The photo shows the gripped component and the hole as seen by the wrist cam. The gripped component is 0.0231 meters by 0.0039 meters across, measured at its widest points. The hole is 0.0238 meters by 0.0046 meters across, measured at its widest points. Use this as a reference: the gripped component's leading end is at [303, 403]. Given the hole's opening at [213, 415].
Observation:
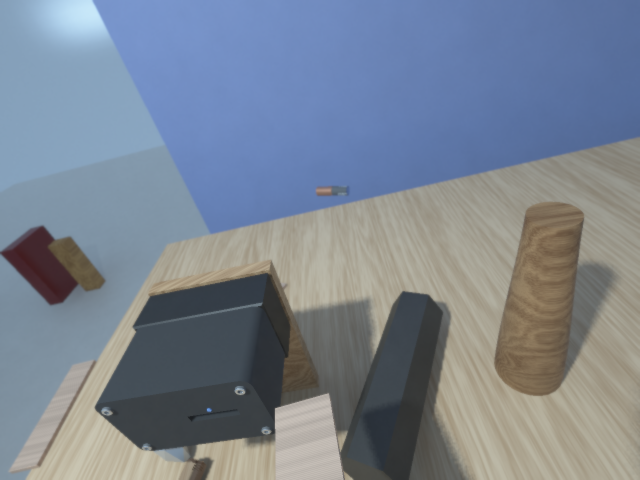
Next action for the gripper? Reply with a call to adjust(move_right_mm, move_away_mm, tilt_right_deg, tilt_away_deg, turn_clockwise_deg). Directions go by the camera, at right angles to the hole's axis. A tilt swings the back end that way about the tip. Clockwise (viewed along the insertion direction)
adjust(-37.2, 23.2, -5, 8, 0)
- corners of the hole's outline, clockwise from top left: [187, 416], [236, 409], [240, 414], [191, 421]
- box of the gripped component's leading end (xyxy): [275, 392, 331, 413]
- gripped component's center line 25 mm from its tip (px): [308, 466]
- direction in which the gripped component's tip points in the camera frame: [-0.12, -0.45, 0.88]
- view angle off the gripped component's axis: 53°
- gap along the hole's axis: 0.41 cm
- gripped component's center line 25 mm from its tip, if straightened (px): [301, 471]
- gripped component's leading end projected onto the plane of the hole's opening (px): [303, 394]
